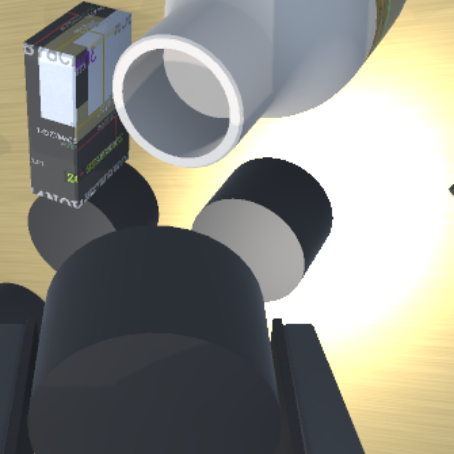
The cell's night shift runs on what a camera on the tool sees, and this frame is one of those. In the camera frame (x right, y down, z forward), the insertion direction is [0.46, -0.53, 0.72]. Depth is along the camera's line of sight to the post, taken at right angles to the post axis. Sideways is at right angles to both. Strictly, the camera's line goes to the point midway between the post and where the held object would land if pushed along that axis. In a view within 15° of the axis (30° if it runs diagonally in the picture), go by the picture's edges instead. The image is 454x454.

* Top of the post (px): (174, 104)
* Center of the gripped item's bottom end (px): (154, 315)
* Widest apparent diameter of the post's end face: 140 px
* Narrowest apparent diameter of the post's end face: 111 px
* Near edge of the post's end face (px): (212, 59)
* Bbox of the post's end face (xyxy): [113, 38, 239, 166]
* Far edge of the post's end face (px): (141, 146)
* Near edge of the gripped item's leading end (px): (213, 237)
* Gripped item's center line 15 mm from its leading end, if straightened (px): (105, 378)
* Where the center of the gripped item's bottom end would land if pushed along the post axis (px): (263, 175)
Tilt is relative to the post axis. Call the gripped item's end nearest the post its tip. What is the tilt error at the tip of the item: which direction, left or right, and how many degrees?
Left, 21°
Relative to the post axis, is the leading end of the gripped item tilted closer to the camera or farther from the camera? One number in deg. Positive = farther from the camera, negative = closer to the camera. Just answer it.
17
